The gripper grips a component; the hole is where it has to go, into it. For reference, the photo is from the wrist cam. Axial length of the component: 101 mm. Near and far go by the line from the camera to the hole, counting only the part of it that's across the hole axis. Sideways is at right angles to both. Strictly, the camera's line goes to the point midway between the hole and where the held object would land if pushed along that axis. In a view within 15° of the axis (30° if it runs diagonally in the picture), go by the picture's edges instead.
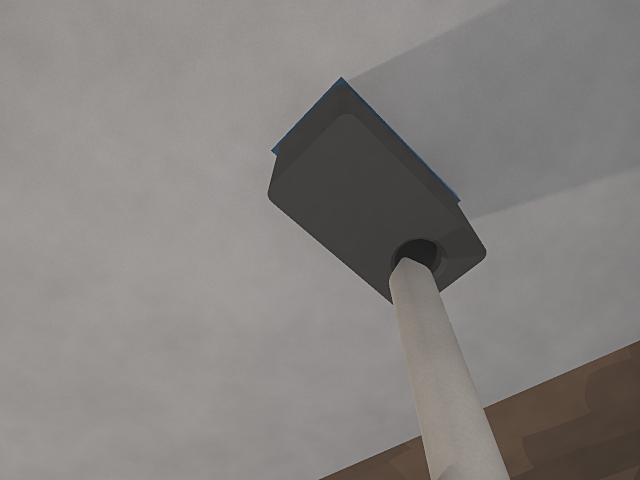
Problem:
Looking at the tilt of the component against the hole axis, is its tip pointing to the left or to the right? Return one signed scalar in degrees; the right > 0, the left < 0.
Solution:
0
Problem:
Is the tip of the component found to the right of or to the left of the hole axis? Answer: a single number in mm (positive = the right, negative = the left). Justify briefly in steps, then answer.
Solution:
Tip at (405, 261), hole at (418, 262)
Gap along the axis ≈ 0.2 mm
Pushed straight in, it lands at (405, 261)
Its miss has a component of 13.0 px to the left
Scale that way ≈ 2.8 px/mm
Offset = 13.0 / 2.8 = 4.6 mm
=> -4.6
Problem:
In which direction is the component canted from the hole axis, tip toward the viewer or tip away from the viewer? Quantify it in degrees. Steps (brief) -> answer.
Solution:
Tip at (405, 261)
50 mm back along its center line: (432, 355)
If it were straight, that would be at (435, 359)
The difference has a component of 4.1 px toward the viewer
At about 2.8 px/mm, that's 4.1 / 2.8 = 1.5 mm
Its back end leans asin(1.5 / 50) = 2° that way, so its tip points away from the viewer
=> away, 2°
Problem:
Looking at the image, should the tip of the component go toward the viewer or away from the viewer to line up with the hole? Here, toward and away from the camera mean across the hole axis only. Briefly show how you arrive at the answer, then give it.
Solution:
Tip at (405, 261), hole at (418, 262)
Gap along the axis ≈ 0.2 mm
Pushed straight in, it lands at (405, 261)
Its miss has a component of 4.7 px toward the viewer
Scale that way ≈ 2.32 px/mm
Offset = 4.7 / 2.32 = 2.0 mm
=> away
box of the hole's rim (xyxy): [395, 241, 442, 281]
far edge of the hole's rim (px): (424, 280)
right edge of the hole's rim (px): (442, 254)
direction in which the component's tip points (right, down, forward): [0.01, -0.46, 0.89]
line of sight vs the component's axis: 31°
